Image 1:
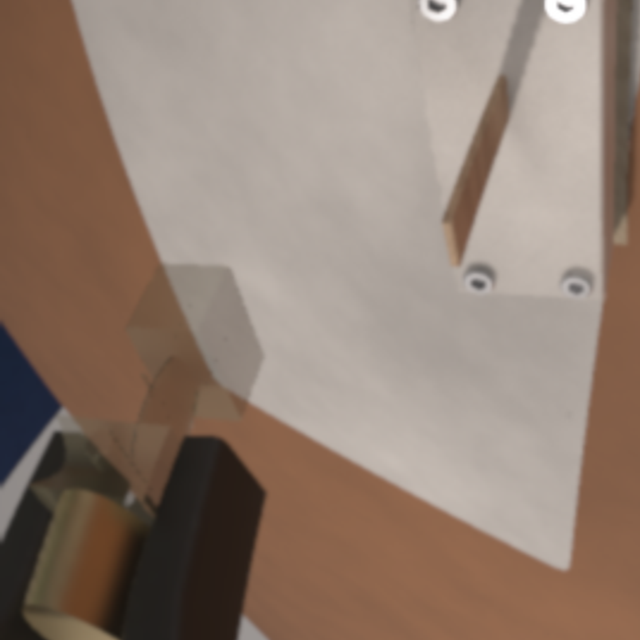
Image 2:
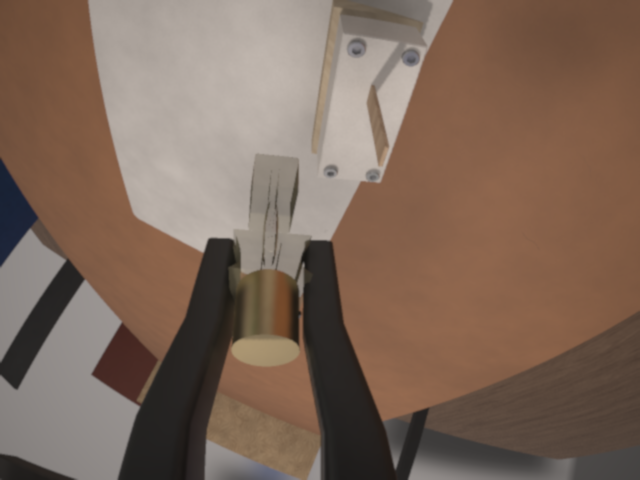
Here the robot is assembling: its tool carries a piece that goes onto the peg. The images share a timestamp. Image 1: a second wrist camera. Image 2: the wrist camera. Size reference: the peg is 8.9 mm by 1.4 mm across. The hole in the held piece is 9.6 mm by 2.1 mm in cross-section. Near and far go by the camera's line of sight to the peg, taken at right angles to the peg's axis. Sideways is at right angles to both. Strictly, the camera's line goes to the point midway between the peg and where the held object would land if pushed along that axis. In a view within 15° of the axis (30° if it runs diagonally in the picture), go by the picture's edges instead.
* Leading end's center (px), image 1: (212, 311)
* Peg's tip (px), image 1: (450, 245)
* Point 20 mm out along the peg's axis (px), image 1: (415, 358)
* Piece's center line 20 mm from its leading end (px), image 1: (163, 430)
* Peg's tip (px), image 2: (383, 157)
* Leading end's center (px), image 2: (273, 179)
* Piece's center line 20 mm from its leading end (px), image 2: (270, 237)
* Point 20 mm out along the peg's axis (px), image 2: (393, 206)
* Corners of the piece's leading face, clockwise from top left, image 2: (255, 152), (299, 157), (290, 203), (251, 199)
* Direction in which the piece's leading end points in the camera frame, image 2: [-0.03, -0.83, 0.56]
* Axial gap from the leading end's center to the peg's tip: 12.1 mm
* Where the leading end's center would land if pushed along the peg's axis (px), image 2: (276, 151)
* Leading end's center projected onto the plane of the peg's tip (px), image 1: (242, 250)
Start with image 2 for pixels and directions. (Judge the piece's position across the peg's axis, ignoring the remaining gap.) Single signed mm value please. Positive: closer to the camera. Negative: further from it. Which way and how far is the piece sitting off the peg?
4.8
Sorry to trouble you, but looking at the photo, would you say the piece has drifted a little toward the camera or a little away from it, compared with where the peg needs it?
toward
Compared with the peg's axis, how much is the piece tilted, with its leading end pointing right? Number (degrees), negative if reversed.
-1.0
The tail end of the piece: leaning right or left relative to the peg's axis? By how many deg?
1.0° right
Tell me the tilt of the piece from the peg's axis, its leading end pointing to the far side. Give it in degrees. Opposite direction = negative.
-0.1
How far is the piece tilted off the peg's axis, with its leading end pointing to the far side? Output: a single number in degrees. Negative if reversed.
-0.1
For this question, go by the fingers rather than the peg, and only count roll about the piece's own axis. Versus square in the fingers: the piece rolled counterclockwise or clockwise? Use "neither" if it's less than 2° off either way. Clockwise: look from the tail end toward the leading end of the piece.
Clockwise
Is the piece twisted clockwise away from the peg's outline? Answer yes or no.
Yes
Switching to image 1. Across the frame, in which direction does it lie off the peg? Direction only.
left
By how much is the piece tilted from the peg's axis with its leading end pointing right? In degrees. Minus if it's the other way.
-0.8
